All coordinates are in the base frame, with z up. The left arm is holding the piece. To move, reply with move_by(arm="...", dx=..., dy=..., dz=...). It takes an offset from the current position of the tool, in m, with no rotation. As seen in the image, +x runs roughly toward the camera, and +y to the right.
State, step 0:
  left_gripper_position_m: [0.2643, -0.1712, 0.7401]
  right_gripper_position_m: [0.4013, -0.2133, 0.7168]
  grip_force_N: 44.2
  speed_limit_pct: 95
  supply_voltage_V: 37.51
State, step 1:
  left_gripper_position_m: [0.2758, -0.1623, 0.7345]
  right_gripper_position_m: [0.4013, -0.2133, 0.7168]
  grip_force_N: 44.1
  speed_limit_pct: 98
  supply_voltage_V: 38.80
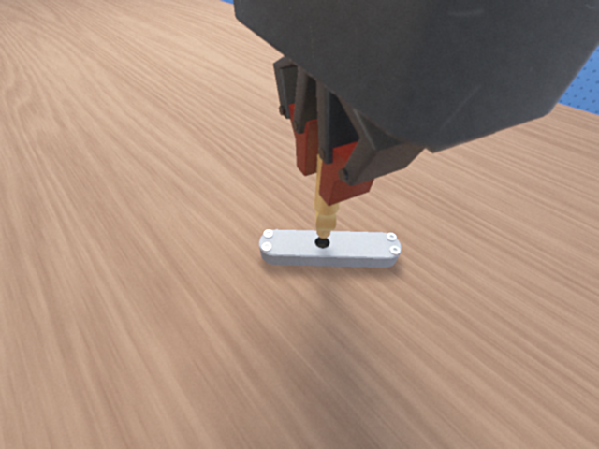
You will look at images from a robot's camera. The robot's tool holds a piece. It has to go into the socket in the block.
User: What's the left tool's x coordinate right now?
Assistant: 0.2758 m
